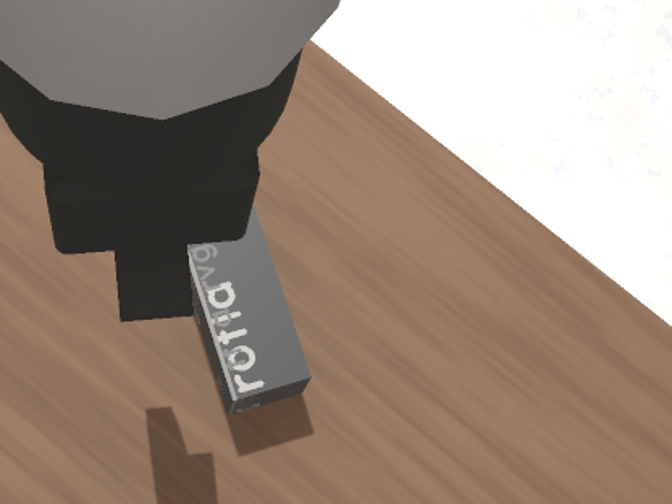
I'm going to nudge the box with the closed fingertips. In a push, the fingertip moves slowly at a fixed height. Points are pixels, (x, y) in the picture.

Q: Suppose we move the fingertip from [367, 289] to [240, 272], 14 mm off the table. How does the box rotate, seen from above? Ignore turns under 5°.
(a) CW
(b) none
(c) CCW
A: c
